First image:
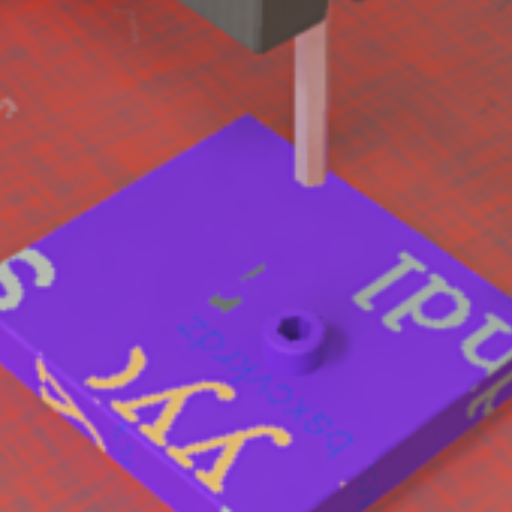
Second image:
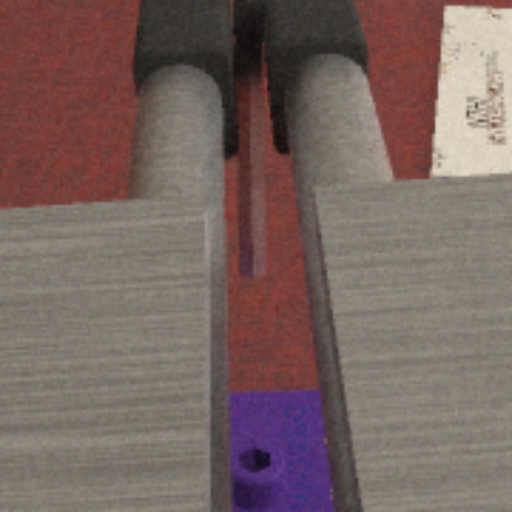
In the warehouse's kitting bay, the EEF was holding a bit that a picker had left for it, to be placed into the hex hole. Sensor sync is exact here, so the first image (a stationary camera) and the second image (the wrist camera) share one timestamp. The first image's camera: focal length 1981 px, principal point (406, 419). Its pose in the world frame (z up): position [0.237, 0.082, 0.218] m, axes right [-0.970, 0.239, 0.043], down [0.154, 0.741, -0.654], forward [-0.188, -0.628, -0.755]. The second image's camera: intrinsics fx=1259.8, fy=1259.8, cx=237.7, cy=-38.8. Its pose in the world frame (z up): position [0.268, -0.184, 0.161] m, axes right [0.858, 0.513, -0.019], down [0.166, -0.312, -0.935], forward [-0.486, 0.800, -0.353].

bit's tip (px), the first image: (311, 177)
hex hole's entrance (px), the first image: (294, 328)
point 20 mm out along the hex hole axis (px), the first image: (294, 204)
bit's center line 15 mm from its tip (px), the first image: (312, 68)
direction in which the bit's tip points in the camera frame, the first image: [-0.04, 0.65, 0.76]
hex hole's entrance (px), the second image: (255, 460)
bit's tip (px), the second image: (252, 270)
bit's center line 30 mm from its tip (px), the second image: (248, 42)
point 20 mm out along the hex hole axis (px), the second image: (252, 326)
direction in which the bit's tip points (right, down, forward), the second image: [0.02, 0.94, 0.35]
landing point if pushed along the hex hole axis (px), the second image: (255, 444)
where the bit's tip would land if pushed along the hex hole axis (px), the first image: (310, 341)
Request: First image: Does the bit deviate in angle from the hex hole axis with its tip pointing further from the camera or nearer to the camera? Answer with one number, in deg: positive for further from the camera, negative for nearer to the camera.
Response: 0
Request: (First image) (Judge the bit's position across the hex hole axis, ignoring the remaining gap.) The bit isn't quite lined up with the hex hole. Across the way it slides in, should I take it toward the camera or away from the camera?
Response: away
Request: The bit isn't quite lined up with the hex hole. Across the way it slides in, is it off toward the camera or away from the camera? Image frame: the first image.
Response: toward
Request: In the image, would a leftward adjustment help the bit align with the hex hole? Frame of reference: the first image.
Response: Yes
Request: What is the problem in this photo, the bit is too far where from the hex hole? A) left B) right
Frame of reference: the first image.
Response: B
